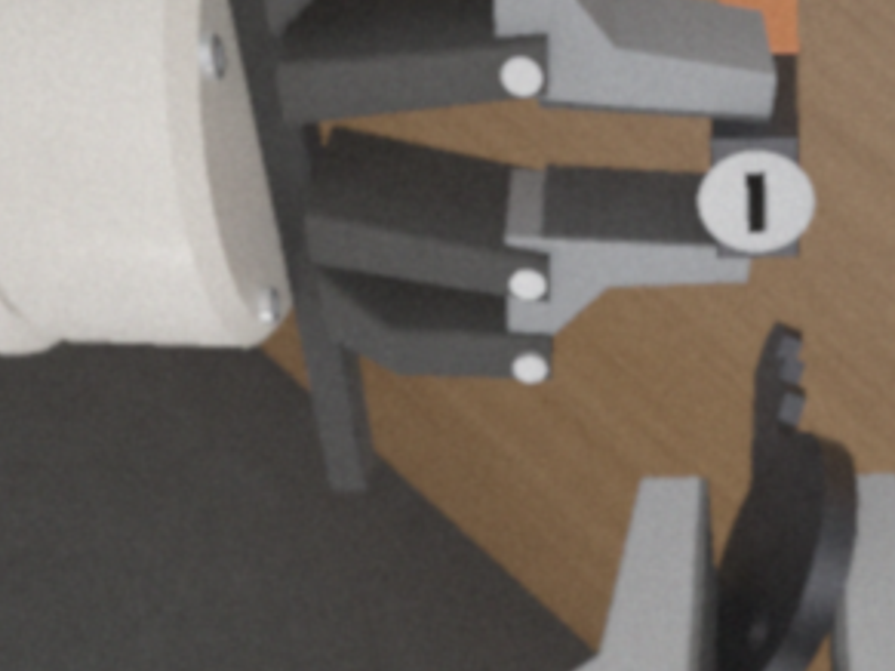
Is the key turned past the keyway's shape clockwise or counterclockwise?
clockwise
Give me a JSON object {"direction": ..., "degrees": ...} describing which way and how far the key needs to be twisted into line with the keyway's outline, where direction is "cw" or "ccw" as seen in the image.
{"direction": "ccw", "degrees": 27}
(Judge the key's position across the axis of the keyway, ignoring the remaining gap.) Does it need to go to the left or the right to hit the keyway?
left
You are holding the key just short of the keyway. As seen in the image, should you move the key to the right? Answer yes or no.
No
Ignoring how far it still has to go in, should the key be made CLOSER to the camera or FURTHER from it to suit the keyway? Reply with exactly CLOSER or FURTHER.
FURTHER
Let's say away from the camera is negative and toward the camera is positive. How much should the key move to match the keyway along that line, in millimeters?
-1 mm
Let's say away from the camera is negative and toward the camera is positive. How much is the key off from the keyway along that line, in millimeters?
+1 mm
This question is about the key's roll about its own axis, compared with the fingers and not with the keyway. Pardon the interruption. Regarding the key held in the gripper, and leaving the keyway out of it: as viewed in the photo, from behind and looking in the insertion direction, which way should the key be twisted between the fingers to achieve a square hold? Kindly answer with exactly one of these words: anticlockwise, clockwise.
anticlockwise
